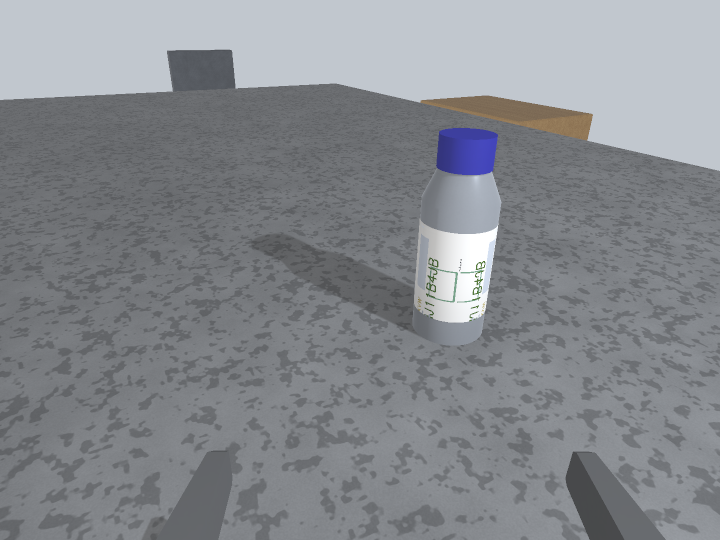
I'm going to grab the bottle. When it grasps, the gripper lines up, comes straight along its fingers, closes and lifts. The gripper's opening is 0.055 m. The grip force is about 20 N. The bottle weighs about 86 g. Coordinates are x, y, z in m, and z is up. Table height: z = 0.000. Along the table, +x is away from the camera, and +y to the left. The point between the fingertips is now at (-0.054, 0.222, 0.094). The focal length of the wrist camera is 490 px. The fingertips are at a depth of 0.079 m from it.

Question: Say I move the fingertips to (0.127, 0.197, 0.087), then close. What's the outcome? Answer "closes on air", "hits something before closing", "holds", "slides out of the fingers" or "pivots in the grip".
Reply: hits something before closing
